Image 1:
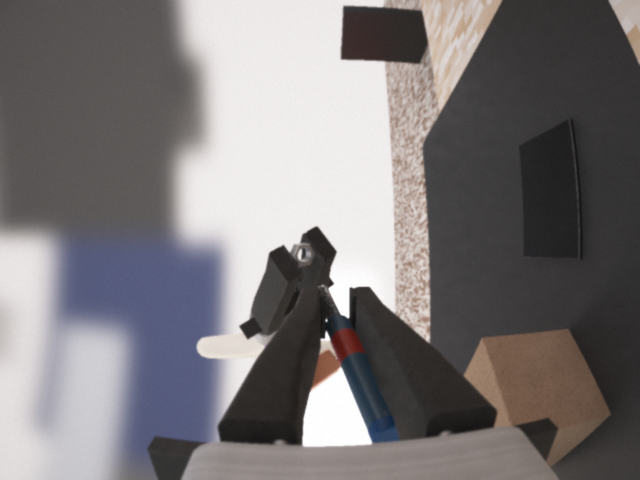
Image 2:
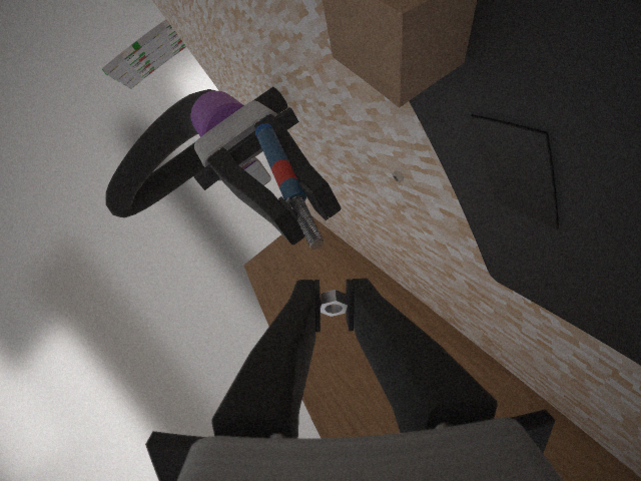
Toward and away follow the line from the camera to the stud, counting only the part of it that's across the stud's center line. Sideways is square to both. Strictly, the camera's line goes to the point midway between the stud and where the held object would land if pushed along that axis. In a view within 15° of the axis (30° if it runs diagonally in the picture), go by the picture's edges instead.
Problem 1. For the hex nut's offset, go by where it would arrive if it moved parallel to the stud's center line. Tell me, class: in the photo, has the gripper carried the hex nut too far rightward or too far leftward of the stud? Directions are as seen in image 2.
It has carried it too far leftward.
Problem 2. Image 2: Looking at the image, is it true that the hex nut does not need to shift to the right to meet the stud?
No
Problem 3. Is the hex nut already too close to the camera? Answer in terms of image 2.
No
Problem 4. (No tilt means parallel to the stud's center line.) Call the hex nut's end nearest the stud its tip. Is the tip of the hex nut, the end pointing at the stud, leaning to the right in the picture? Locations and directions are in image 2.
Yes
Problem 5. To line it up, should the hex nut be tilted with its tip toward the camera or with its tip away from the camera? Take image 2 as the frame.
Tilt it 13° with its tip toward the camera.
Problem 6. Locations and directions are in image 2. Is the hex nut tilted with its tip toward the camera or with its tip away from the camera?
It's tilted 13° with its tip away from the camera.
